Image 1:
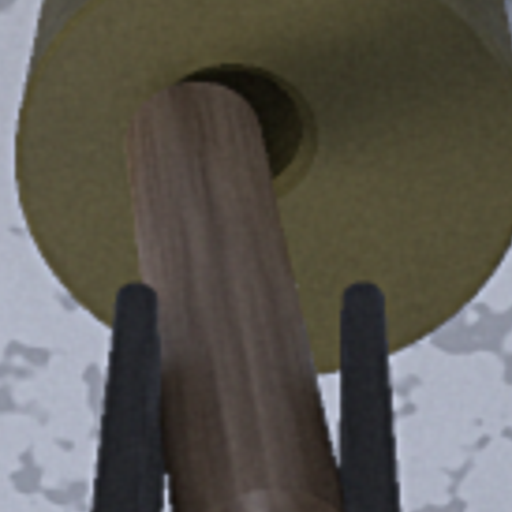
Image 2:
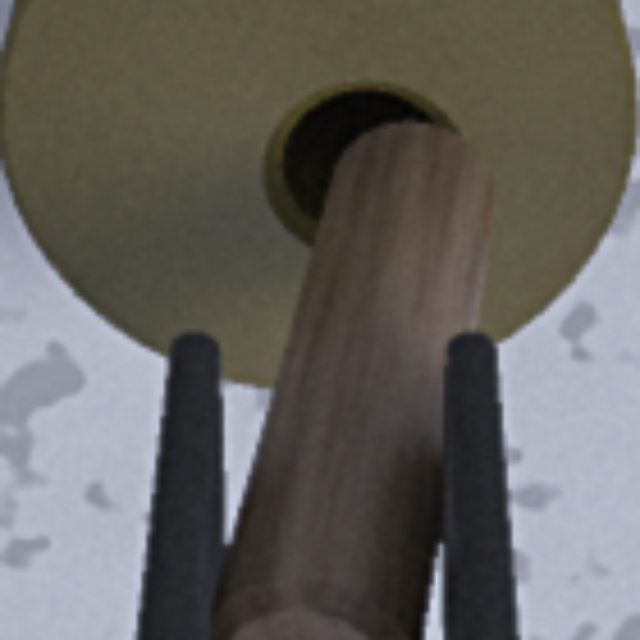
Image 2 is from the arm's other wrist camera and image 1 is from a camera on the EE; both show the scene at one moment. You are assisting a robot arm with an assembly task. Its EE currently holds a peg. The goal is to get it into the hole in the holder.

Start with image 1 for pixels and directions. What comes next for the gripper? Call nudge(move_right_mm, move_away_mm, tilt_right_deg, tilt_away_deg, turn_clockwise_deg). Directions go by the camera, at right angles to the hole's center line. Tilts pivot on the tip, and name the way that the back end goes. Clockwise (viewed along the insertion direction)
nudge(3.9, 0.7, -7, 0, 0)
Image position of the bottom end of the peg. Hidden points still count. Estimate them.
(192, 134)
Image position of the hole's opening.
(233, 138)
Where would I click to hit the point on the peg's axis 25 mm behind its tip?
(218, 284)
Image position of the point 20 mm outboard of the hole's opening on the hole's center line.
(229, 254)
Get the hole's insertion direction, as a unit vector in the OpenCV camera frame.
[0.00, -0.50, 0.87]
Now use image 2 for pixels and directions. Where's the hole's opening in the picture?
(365, 173)
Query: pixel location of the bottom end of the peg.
(415, 188)
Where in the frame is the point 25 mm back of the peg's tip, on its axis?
(377, 357)
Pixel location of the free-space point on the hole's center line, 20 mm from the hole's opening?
(365, 307)
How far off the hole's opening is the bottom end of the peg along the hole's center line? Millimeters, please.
0.8 mm
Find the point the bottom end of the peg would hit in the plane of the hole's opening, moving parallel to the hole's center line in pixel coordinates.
(415, 183)
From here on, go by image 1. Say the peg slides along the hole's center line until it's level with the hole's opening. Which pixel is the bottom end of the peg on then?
(192, 130)
